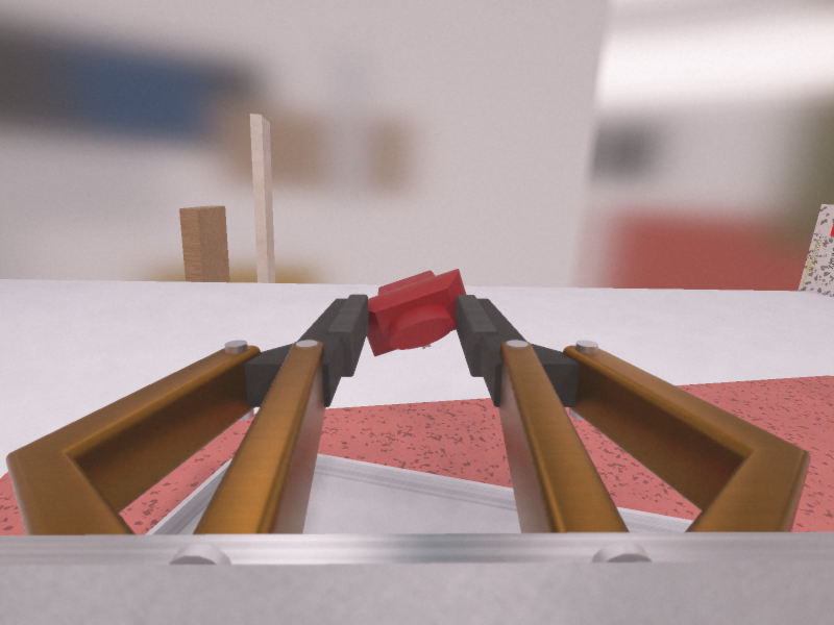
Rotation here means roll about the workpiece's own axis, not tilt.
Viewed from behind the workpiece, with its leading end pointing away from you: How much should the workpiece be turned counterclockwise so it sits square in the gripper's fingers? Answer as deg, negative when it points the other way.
-18
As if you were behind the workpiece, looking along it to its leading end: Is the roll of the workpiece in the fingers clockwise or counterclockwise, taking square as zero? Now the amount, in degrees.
Counterclockwise, 18°
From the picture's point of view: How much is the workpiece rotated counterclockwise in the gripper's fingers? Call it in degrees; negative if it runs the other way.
18
